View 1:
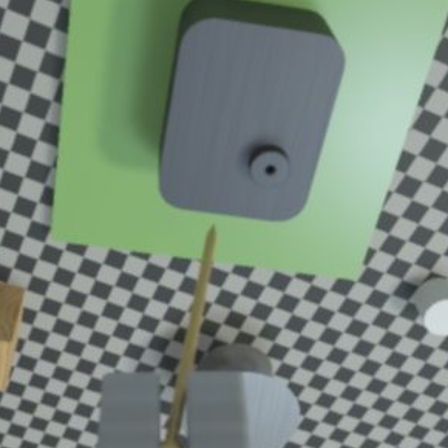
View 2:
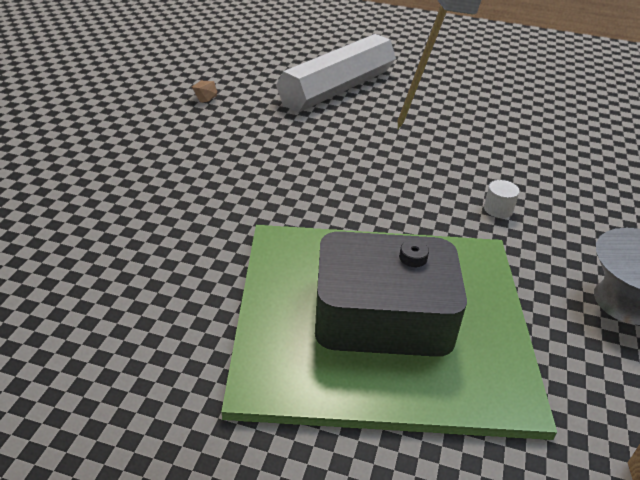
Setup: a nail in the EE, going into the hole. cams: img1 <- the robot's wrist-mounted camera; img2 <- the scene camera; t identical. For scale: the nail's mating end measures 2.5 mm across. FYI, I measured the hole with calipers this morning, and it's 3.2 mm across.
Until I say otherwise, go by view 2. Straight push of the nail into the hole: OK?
Not yet. Tilt the nail's rear end 10.7° left and 6.4° to the far side, pivoting on its leading end. Shift the nail 15 mm right and 30 mm to the far side. Then guide it straight in.
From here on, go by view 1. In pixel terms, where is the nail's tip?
(213, 224)
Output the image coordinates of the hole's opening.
(270, 170)
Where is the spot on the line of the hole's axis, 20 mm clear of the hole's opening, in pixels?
(276, 198)
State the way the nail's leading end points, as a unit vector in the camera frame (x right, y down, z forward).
[0.18, -0.66, 0.73]
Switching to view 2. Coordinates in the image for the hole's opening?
(415, 248)
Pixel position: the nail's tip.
(397, 129)
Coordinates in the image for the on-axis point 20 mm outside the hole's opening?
(421, 215)
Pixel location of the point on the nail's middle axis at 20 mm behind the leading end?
(414, 84)
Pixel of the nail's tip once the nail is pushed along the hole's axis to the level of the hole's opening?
(375, 285)
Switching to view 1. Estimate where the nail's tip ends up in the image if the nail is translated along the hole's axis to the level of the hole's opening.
(201, 103)
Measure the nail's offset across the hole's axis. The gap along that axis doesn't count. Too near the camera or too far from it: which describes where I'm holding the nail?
Too near the camera.
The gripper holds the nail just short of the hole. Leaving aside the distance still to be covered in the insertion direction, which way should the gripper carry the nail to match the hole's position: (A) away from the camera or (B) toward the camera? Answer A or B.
A
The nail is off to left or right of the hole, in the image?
Left
